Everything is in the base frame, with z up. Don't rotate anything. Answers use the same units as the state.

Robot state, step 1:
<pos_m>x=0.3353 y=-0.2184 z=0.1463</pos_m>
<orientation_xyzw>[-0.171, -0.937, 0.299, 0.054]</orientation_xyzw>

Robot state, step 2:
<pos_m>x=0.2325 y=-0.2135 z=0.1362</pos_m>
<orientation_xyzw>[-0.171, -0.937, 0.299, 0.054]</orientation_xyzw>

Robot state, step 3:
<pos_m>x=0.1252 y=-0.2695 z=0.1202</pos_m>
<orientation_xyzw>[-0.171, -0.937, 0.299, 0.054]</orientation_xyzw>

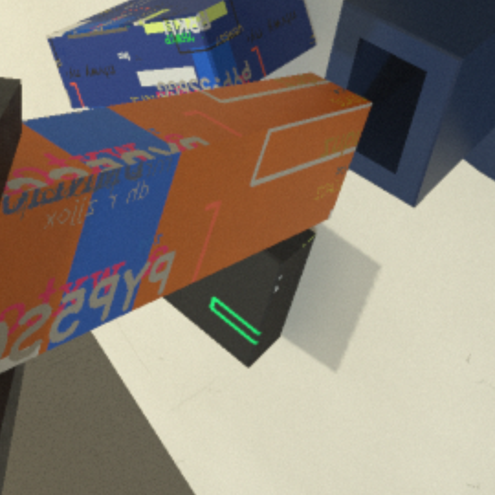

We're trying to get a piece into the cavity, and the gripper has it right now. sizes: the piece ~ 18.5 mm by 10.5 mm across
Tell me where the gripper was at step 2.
x=0.2325 y=-0.2135 z=0.1362
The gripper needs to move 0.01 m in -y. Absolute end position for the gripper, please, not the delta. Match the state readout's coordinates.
x=0.1252 y=-0.2795 z=0.1202
